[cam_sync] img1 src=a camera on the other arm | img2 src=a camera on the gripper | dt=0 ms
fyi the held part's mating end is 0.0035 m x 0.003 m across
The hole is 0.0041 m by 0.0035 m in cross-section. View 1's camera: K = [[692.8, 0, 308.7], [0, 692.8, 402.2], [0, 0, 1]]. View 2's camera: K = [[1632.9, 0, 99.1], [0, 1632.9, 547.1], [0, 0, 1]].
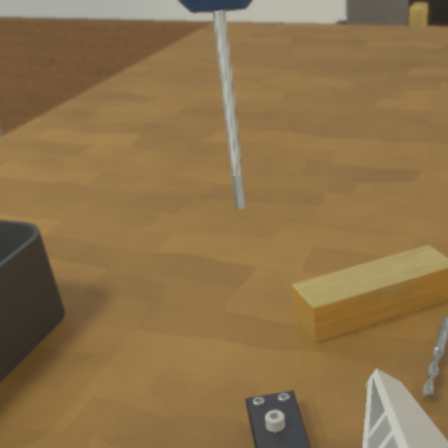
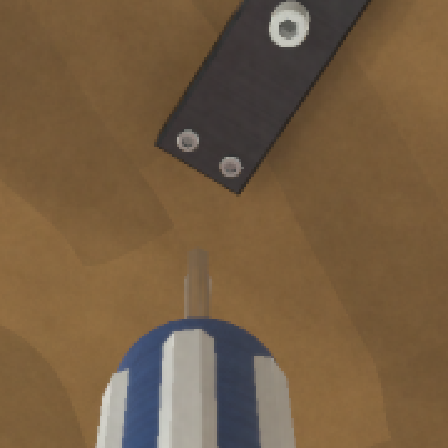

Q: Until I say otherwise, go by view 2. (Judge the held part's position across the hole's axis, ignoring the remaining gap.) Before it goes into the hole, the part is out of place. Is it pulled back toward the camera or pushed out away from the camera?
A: Pushed out

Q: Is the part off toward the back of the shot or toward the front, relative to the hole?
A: Toward the back

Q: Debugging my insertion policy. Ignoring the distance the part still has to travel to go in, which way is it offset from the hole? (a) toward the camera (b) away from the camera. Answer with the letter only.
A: b

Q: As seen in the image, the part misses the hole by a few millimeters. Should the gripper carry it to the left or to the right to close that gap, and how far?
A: To the right, 5.8 mm

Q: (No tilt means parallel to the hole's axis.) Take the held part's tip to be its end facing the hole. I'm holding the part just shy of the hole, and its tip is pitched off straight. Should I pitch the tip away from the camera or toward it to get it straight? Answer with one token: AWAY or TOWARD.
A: TOWARD

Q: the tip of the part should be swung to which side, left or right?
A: right

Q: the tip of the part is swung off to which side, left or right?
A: left
